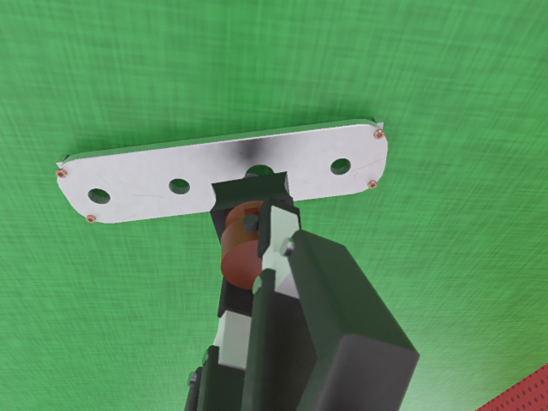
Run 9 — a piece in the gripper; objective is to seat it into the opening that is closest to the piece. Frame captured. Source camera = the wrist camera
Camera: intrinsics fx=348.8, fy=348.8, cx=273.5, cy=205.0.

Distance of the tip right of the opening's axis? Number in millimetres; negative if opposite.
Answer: -4.0
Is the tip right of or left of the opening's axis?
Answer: left
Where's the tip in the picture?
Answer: x=251, y=179
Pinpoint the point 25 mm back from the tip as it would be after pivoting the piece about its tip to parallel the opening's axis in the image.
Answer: x=253, y=218
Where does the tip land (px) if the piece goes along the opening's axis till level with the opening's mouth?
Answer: x=251, y=173
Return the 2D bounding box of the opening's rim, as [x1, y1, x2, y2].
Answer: [244, 164, 274, 188]
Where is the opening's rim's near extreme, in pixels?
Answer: x=259, y=164
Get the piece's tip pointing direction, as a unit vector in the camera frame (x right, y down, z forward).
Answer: [-0.10, -0.65, 0.75]
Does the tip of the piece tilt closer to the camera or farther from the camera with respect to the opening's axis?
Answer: farther
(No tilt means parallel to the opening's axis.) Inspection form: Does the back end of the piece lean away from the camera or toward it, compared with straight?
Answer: The back end leans 2° toward the camera.
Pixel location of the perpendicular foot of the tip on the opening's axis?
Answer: x=260, y=183
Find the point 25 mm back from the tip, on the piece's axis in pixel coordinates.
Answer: x=254, y=217
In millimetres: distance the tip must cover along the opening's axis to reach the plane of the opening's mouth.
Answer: 4.6 mm
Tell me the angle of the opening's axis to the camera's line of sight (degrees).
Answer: 38
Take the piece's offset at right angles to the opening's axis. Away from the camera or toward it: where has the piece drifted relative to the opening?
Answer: Toward it
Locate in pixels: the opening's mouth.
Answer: x=259, y=176
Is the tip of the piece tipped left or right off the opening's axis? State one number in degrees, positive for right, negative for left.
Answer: -2
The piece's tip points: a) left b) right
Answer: a
